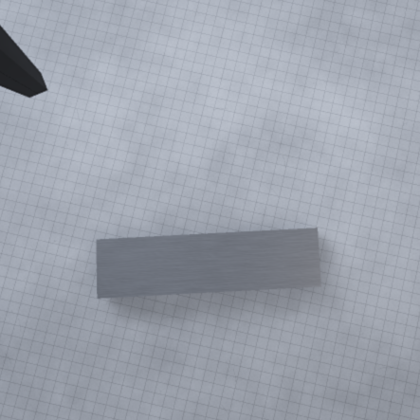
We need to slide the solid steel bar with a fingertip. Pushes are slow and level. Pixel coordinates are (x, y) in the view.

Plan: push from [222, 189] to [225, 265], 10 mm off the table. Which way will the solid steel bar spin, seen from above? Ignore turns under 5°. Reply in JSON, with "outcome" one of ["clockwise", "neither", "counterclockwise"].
{"outcome": "clockwise"}

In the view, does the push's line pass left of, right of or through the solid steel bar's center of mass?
Right of it

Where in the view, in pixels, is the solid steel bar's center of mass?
[210, 262]

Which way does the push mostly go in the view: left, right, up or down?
down
